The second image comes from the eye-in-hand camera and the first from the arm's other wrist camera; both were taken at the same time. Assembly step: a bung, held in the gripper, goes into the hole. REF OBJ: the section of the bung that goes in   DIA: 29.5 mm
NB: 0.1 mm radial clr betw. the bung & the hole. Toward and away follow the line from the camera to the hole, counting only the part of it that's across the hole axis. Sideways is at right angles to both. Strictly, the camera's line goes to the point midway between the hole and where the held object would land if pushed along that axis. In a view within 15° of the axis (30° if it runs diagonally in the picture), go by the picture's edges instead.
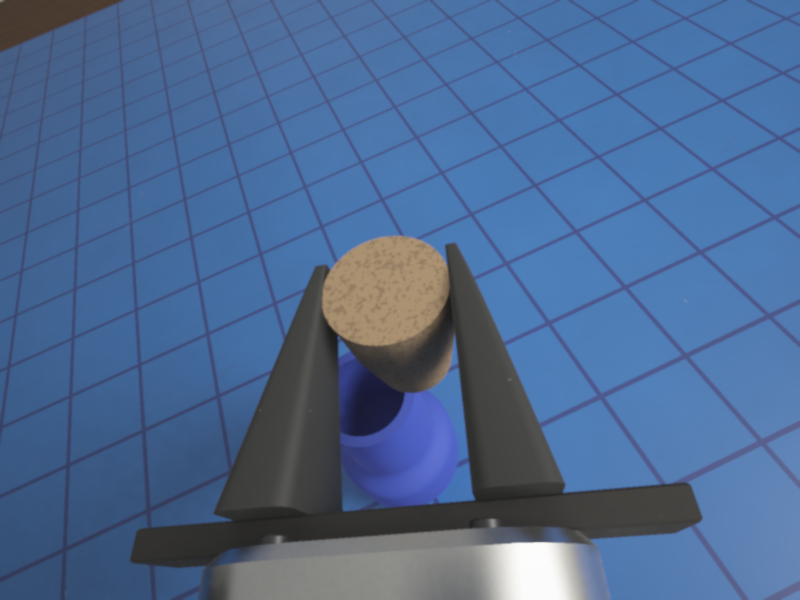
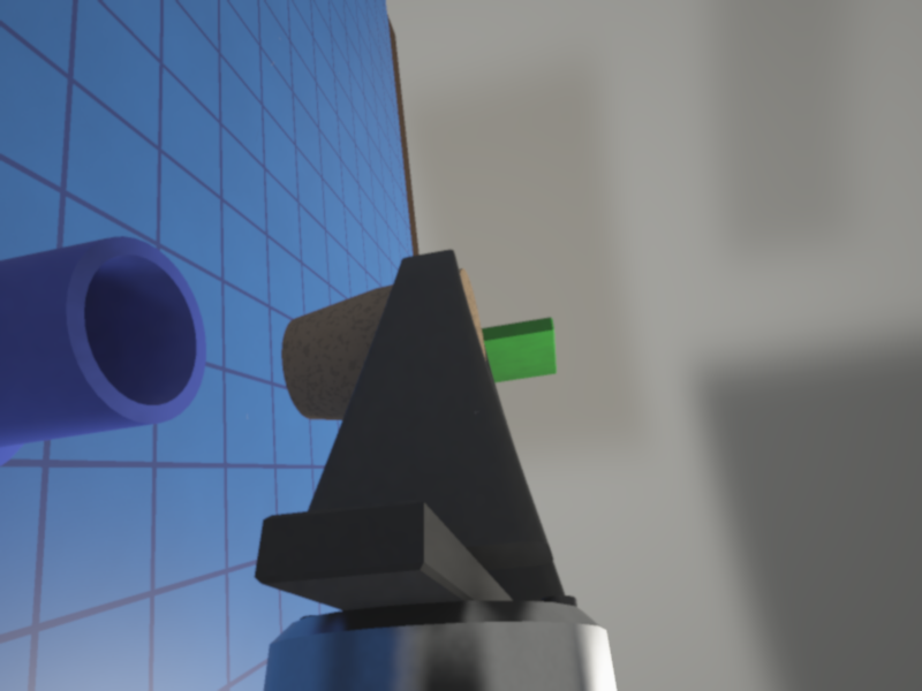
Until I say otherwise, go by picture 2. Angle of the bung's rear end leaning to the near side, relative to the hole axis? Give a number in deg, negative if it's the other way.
0
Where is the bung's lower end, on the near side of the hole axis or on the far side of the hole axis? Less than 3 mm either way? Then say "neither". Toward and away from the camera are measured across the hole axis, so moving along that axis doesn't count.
far side
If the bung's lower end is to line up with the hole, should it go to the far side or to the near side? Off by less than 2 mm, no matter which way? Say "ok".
near side
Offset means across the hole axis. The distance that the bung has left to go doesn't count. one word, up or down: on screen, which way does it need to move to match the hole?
up
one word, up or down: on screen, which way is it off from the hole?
down
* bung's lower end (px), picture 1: (414, 357)
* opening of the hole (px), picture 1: (363, 394)
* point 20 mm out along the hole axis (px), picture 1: (346, 370)
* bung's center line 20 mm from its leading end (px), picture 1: (400, 325)
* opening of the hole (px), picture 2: (147, 330)
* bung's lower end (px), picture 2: (306, 368)
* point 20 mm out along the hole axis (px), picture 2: (241, 313)
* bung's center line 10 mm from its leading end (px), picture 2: (349, 361)
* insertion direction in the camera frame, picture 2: [-0.98, 0.16, 0.14]
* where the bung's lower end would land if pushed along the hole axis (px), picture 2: (214, 383)
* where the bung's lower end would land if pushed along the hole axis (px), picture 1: (426, 386)
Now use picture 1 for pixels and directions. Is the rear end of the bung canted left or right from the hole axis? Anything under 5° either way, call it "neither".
neither
